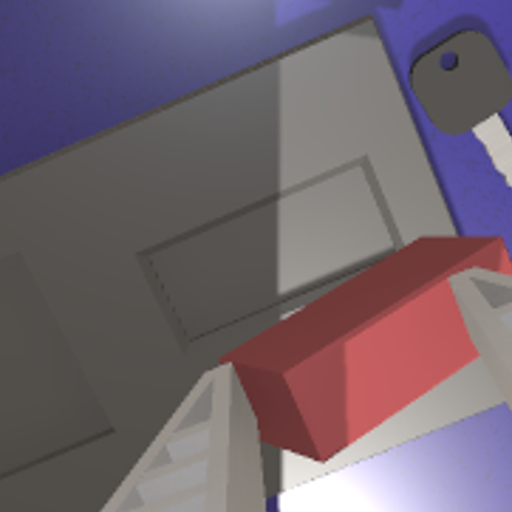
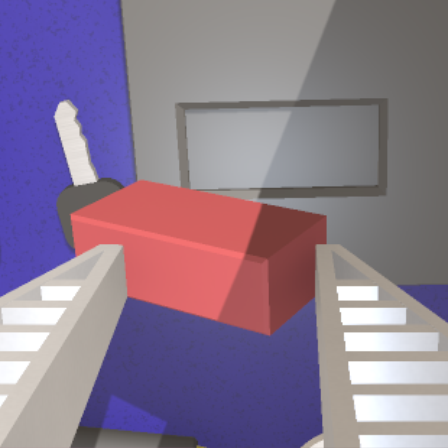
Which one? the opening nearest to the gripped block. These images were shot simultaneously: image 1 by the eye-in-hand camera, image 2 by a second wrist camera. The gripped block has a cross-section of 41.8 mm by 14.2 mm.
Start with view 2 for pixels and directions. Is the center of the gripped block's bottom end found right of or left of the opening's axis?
left

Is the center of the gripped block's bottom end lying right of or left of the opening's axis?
left

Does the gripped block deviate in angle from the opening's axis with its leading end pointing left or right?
right

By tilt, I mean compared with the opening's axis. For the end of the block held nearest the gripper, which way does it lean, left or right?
left

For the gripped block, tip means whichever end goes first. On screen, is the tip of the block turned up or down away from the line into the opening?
up

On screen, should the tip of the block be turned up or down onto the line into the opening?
down

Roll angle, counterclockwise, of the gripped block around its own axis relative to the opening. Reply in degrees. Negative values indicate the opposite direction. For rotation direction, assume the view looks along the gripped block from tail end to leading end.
-1

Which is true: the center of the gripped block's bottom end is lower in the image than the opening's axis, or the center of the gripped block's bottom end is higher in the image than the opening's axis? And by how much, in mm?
1 mm lower

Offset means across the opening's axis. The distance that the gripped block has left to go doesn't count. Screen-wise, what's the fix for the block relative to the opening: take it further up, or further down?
Take it further up on the screen.
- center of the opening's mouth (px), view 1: (273, 257)
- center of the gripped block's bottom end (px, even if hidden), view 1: (339, 333)
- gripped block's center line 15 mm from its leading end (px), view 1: (392, 340)
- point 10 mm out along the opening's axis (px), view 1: (275, 272)
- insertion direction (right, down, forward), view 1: [-0.05, -0.30, 0.95]
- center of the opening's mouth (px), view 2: (282, 150)
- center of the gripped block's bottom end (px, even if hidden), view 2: (232, 229)
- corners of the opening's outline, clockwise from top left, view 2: (183, 110), (380, 106), (379, 188), (188, 193)
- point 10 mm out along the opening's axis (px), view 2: (282, 160)
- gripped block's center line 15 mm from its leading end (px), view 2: (186, 258)
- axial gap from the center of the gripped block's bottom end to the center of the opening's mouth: 57 mm
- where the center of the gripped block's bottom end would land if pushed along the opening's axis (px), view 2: (246, 156)
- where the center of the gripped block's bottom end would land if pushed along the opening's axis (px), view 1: (311, 235)
